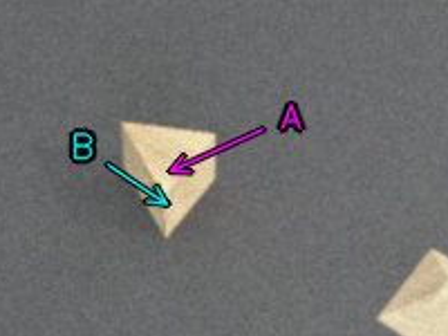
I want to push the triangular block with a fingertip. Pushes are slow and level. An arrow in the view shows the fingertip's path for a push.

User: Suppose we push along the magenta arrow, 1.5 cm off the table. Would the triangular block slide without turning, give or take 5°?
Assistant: No.
